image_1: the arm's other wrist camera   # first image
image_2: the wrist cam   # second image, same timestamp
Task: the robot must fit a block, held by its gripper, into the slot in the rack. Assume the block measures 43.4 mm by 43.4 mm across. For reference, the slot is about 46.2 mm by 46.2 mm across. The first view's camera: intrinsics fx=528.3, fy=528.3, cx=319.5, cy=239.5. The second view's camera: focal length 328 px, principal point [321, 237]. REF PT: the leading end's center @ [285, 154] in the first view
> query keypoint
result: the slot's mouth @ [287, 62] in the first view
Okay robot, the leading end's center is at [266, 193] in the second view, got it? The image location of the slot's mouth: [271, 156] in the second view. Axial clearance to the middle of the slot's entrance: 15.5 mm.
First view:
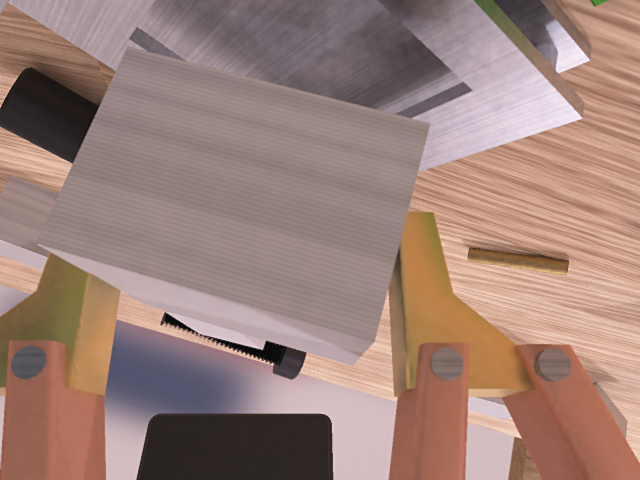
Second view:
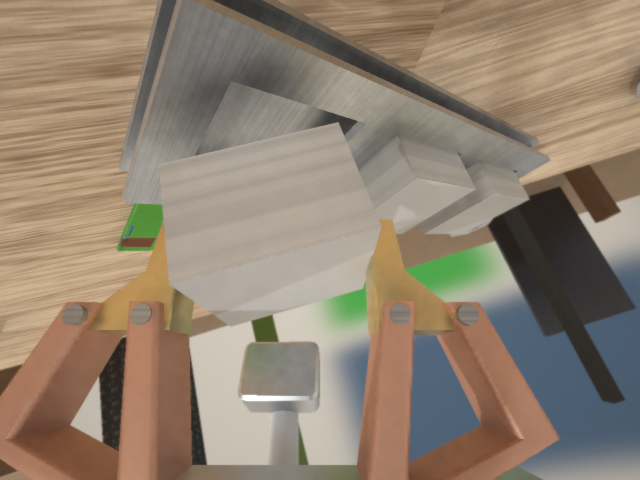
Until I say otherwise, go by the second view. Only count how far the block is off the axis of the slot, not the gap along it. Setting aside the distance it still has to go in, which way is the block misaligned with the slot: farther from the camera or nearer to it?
Nearer
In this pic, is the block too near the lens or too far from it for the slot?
Too near
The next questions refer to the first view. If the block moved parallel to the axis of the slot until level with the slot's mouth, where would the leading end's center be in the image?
[310, 86]
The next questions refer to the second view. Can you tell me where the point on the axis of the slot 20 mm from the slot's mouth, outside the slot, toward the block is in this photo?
[286, 209]
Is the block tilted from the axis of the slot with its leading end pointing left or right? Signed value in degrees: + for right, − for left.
1
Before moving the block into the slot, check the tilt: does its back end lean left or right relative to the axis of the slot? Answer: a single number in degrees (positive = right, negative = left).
-1
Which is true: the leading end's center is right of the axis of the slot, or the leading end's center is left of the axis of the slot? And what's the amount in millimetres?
left, 4 mm
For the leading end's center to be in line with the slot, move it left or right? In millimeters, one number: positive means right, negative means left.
4
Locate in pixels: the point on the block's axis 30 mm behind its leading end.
[290, 286]
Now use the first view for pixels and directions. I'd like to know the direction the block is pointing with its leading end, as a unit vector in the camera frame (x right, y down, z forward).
[0.28, -0.92, 0.28]
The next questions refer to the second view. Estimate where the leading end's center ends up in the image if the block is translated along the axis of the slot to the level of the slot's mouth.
[255, 150]
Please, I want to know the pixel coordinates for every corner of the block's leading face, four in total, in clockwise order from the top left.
[158, 164], [338, 122], [335, 211], [217, 242]
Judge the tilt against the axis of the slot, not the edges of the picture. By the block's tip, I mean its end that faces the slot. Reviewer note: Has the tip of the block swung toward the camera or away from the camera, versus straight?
The tip has swung 5° away from the camera.
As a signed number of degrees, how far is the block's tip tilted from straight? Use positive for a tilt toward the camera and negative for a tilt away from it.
-5°
